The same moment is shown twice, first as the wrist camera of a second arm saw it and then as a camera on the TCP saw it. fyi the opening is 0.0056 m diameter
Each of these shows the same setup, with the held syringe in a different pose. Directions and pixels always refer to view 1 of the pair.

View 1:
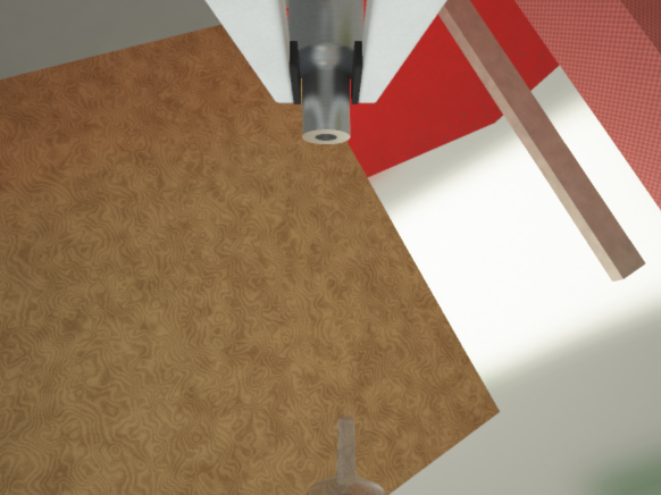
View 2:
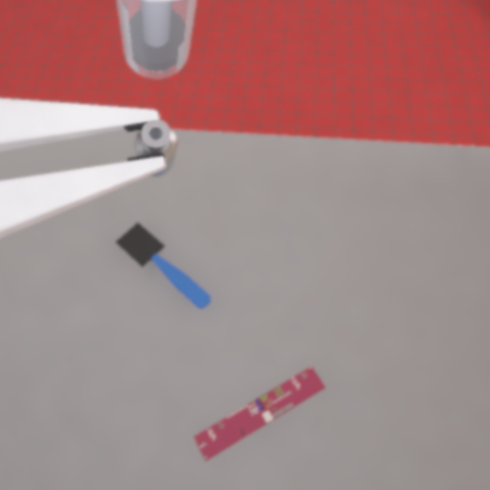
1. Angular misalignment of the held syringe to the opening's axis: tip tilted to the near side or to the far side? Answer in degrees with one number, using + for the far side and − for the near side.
0
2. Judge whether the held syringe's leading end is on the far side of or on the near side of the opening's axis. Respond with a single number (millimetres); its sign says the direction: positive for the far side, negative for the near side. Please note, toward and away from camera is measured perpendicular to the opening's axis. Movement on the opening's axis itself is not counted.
0.9
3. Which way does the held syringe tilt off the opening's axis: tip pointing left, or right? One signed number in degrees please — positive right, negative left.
0
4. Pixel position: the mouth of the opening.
(326, 137)
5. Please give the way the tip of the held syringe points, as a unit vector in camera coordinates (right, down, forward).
[0.00, -0.99, 0.11]

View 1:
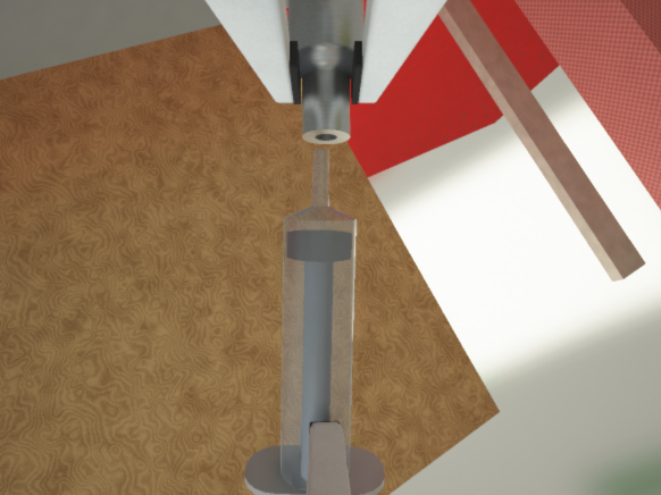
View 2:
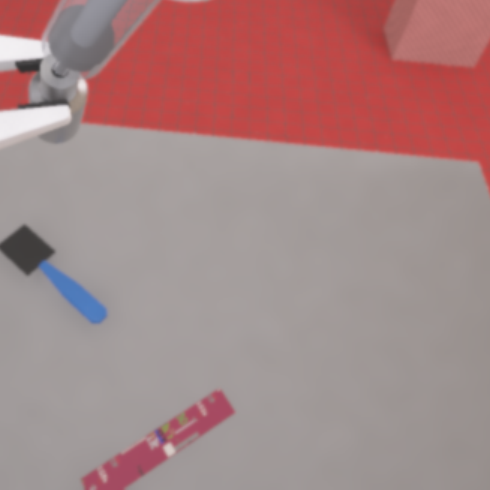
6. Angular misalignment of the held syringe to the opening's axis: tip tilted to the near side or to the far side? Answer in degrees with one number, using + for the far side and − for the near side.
-11
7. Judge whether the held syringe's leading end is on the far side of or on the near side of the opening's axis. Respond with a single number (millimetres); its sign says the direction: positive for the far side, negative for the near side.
-0.2
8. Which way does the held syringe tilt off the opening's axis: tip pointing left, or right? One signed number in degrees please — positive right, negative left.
1
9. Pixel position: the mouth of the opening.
(326, 137)
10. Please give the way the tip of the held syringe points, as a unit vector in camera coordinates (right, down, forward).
[0.02, -1.00, -0.08]

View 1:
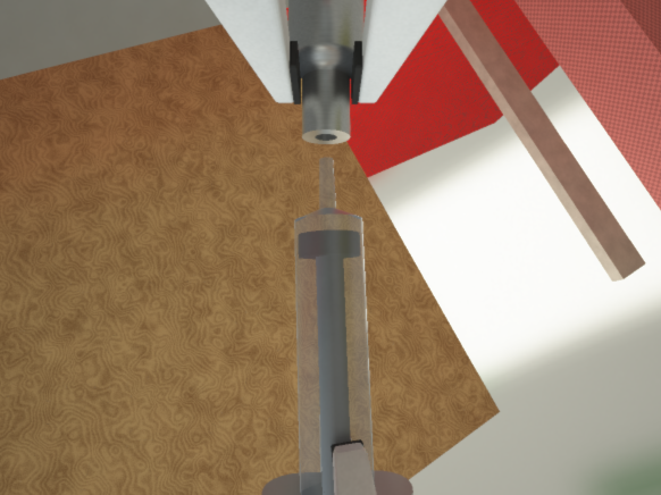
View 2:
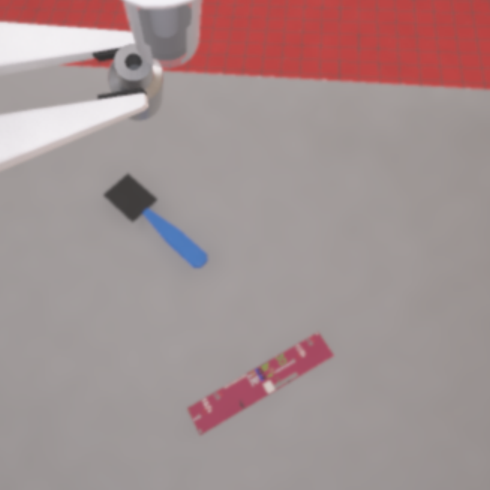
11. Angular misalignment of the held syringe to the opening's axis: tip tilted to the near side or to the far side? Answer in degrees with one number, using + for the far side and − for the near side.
3
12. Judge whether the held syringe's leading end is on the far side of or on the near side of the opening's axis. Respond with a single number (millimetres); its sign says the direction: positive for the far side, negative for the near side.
11.1
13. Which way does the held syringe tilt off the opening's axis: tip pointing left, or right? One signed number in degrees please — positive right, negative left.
-2
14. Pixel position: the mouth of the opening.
(326, 137)
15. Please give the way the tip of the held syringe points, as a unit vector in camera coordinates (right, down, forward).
[-0.03, -0.99, 0.16]
